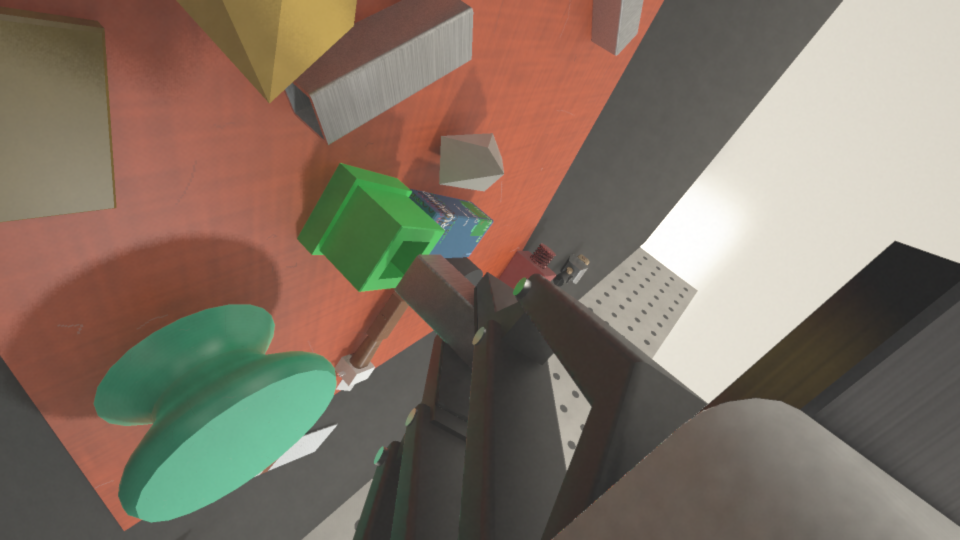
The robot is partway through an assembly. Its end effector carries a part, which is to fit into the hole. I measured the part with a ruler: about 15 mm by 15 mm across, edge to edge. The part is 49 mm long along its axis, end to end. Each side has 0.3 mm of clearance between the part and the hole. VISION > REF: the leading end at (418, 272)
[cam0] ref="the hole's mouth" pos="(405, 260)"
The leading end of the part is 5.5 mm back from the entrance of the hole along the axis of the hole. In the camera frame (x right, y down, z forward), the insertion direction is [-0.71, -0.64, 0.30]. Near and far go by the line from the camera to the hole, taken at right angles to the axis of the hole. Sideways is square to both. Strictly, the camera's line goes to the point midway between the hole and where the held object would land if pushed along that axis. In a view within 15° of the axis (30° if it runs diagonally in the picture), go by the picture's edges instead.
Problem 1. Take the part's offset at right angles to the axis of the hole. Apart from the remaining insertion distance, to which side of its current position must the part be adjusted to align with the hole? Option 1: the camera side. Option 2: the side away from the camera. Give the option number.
1
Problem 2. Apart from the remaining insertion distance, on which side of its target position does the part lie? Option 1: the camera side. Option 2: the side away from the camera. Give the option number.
2
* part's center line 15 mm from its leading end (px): (449, 302)
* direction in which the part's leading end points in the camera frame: [-0.70, -0.64, 0.31]
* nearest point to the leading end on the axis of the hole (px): (416, 270)
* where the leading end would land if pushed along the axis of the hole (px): (407, 261)
